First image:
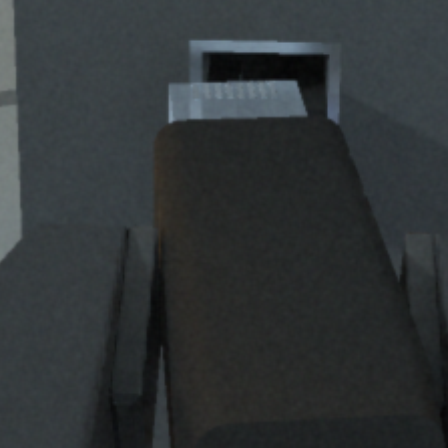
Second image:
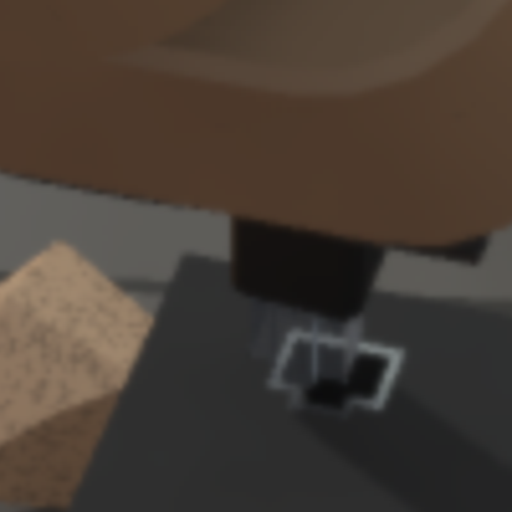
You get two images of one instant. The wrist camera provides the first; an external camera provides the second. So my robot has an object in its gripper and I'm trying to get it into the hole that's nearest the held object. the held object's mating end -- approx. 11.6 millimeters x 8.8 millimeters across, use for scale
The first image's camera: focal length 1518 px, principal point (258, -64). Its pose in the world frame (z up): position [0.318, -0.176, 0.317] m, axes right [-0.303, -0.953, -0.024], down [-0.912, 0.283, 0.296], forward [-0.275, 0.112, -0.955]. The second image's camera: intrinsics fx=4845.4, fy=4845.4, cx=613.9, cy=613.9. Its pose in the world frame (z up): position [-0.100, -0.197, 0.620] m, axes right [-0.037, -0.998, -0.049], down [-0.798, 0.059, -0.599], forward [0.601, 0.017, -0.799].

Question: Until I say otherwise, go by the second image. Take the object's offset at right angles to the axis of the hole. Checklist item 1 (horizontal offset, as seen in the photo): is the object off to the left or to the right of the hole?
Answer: Left
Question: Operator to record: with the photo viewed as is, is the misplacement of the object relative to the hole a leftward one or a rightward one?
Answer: Leftward
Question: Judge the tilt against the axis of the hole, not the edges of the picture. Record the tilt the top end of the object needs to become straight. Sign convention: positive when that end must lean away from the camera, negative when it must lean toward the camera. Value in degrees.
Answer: 3°
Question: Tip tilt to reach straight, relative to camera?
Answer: 3° toward the camera.
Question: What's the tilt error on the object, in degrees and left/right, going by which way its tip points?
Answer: 7° left
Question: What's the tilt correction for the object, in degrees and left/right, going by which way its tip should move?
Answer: 7° right
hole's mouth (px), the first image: (264, 86)
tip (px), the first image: (232, 114)
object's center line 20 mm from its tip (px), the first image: (254, 216)
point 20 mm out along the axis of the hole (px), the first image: (259, 182)
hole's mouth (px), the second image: (335, 369)
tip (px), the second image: (305, 349)
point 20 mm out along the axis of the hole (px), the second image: (318, 257)
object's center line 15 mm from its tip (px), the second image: (308, 268)
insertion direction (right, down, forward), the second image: [0.05, 0.60, 0.80]
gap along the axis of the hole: 0.41 cm
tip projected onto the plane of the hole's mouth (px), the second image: (309, 371)
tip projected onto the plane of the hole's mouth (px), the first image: (233, 96)
